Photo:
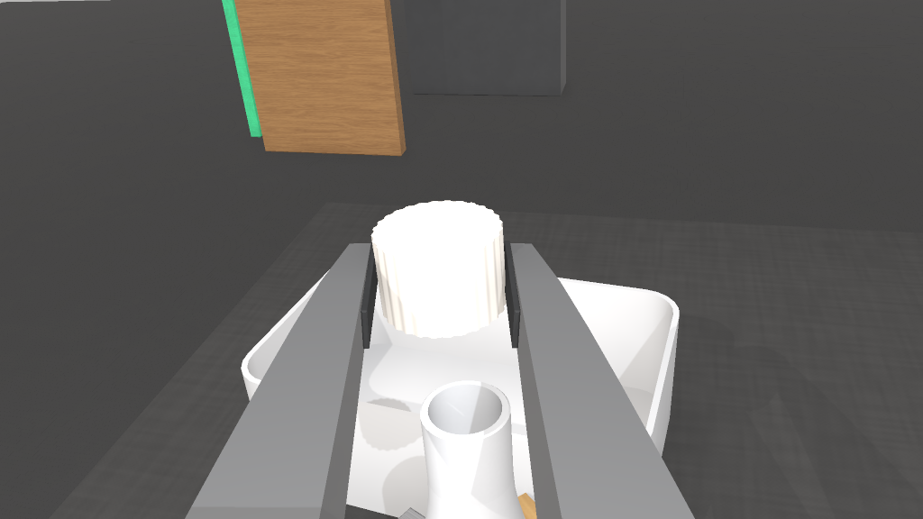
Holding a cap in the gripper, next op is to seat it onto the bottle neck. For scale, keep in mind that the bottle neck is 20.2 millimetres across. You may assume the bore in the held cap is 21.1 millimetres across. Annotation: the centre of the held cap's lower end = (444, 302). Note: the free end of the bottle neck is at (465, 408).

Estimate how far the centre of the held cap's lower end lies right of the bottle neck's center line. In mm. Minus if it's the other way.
-2.5
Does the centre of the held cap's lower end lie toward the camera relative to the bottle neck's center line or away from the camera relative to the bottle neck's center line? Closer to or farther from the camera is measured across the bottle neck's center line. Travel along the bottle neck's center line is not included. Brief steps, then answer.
Bottom at (444, 302), bottle neck at (465, 408)
Gap along the axis ≈ 22.7 mm
Pushed straight on, it lands at (451, 383)
Its miss has a component of 25.8 px away from the camera
Scale that way ≈ 2.89 px/mm
Offset = 25.8 / 2.89 = 8.9 mm
So: Away
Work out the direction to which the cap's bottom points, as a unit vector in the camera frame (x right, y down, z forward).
[0.08, 0.87, 0.49]
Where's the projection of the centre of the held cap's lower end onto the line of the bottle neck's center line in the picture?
(458, 324)
